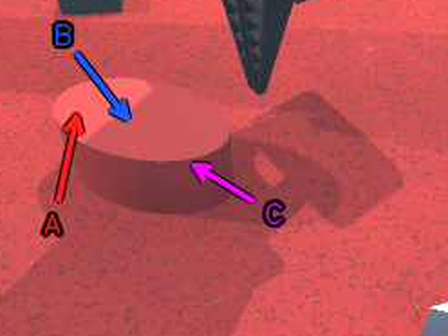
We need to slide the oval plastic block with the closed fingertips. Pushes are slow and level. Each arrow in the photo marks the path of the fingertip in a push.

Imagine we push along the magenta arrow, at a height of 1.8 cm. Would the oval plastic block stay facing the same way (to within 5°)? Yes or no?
Yes
